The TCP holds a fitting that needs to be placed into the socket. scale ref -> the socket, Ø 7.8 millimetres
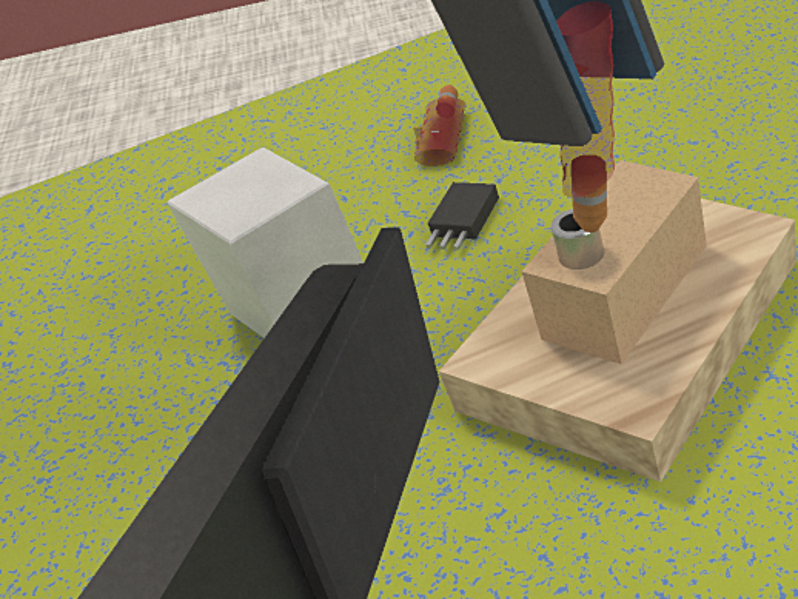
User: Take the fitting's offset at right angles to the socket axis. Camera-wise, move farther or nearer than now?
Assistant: Farther
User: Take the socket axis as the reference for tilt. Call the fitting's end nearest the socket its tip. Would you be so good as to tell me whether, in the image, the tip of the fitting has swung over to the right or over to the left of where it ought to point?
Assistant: It has swung 8° over to the left.
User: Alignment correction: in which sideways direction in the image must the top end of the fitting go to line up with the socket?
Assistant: Left
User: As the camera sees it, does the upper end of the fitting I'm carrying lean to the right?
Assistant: Yes
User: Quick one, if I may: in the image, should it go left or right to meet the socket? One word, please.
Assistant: left
